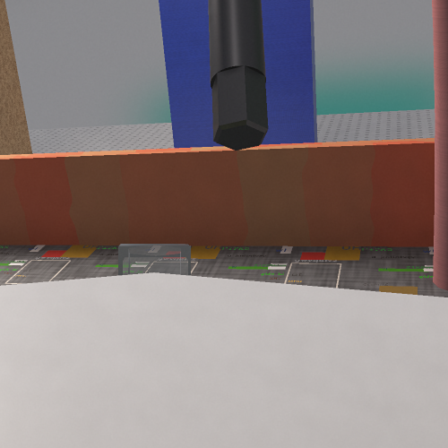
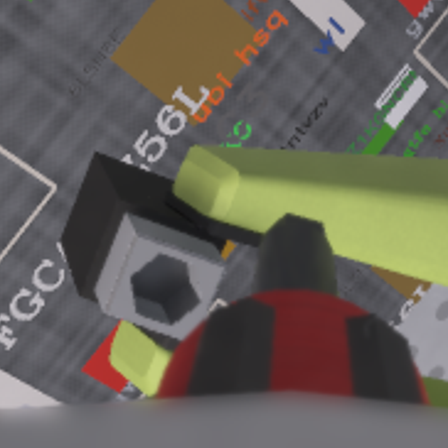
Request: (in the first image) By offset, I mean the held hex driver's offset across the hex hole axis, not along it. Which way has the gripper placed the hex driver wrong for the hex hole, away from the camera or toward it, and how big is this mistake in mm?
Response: Toward the camera, 8 mm.
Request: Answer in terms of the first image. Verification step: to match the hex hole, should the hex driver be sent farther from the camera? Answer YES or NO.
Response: YES
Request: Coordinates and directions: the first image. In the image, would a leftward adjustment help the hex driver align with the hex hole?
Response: Yes
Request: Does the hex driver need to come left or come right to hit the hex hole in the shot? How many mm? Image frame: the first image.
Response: Left, 13 mm
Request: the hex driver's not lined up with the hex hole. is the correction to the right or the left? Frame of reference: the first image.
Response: to the left
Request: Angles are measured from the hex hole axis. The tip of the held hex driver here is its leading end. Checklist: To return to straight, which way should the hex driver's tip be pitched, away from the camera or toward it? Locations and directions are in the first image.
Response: The tip should be pitched 12° away from the camera.
